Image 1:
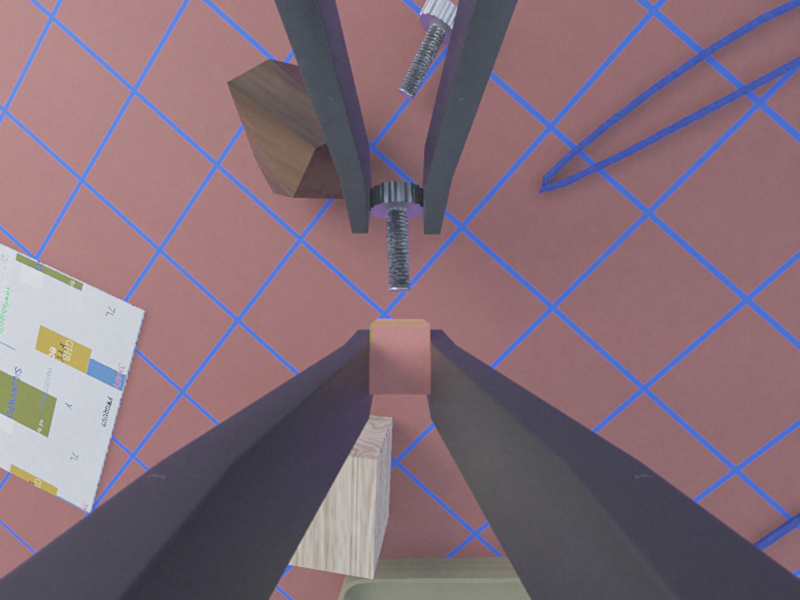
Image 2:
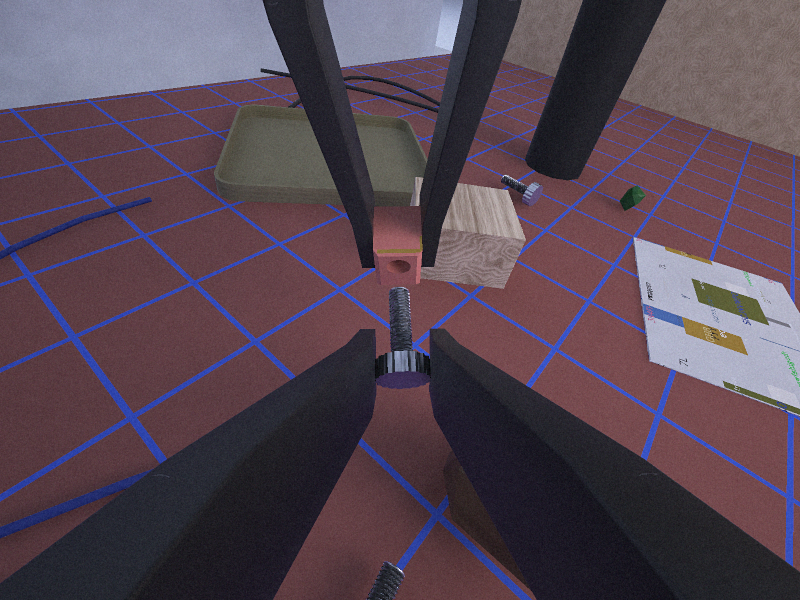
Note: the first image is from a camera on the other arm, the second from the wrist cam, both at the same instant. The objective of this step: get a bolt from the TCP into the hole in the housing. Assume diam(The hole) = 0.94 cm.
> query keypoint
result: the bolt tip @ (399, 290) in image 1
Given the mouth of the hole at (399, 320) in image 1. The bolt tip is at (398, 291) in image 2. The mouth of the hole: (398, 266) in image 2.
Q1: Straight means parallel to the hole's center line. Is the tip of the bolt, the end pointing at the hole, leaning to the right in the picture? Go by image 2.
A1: No
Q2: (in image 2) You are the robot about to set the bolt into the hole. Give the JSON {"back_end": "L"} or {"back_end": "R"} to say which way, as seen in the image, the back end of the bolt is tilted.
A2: {"back_end": "R"}
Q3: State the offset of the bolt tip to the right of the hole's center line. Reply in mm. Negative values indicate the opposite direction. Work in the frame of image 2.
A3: -0.1
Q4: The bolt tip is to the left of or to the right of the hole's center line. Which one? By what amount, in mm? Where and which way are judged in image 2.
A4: 0.1 mm left
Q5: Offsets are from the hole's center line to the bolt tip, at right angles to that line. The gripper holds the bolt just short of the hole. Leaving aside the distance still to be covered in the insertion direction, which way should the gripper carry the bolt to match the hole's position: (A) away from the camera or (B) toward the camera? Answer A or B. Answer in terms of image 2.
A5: B
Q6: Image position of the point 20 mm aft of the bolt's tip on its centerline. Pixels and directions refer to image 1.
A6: (397, 233)
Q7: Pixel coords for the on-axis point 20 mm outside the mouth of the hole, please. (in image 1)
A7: (399, 262)
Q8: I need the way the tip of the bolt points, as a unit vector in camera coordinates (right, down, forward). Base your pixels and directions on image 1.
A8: [0.03, 0.99, -0.11]
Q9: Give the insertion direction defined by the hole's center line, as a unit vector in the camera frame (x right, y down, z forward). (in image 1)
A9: [0.00, 0.99, -0.14]
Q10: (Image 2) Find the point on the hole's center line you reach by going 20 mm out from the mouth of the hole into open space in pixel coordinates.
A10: (399, 312)
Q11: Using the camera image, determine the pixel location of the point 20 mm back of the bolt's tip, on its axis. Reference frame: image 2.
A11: (401, 339)
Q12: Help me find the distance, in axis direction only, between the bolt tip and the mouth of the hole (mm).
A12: 10.3
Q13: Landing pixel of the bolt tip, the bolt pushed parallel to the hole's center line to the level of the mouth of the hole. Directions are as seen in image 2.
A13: (398, 268)
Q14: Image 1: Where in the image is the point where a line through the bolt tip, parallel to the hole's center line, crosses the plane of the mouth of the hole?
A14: (399, 321)
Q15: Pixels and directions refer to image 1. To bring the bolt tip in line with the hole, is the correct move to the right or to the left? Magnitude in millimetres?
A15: 0.1 mm left
